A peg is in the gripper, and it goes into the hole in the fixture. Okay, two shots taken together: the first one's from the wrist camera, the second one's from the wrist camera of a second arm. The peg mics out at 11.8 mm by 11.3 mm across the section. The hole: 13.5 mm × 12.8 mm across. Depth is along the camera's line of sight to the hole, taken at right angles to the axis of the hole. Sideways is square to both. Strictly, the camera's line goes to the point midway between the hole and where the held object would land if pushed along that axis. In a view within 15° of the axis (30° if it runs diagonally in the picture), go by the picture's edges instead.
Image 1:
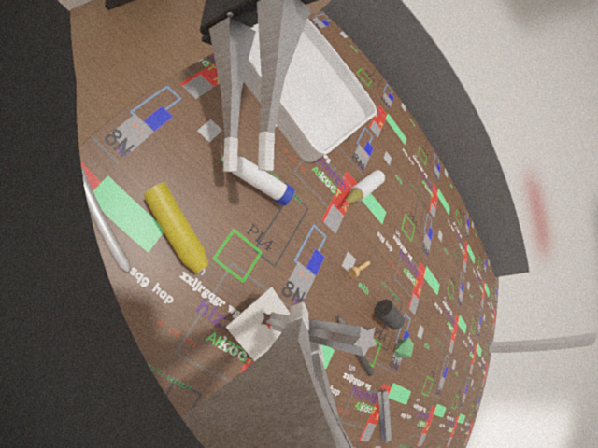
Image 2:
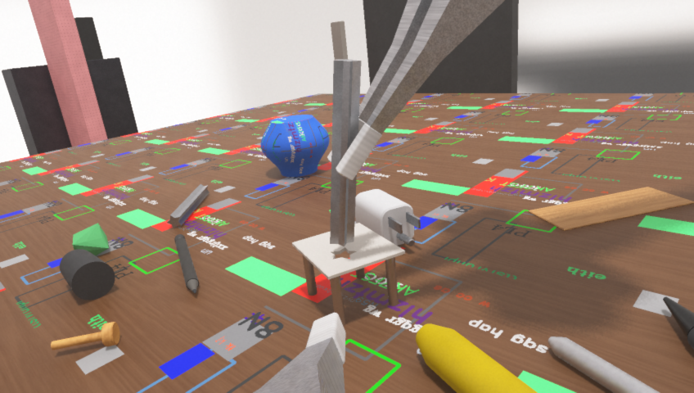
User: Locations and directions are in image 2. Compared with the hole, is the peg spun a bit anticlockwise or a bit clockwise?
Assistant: clockwise
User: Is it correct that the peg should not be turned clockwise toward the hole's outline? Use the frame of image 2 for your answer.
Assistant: Yes
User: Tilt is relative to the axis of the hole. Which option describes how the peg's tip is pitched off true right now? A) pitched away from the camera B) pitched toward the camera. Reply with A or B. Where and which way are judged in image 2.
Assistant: A
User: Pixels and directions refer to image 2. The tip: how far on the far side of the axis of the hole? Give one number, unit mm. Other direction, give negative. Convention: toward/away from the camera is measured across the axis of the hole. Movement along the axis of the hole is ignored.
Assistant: -0.3
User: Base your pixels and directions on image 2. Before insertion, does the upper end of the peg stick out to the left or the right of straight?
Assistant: right
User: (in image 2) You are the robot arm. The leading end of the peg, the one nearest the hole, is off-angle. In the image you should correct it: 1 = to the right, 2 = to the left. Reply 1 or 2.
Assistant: 1
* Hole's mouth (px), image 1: [269, 319]
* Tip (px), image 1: [274, 320]
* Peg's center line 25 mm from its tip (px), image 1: [292, 324]
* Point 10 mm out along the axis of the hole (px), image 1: [277, 321]
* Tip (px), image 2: [341, 241]
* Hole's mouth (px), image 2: [342, 253]
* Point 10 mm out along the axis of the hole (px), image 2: [340, 234]
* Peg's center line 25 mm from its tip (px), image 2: [342, 192]
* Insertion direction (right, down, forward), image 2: [0.11, 0.94, 0.32]
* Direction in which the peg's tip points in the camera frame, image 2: [-0.03, 0.93, 0.36]
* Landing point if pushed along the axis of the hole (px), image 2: [342, 254]
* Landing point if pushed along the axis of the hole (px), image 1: [269, 319]
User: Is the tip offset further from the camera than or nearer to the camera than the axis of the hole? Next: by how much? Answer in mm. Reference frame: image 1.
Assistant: 0.0 mm
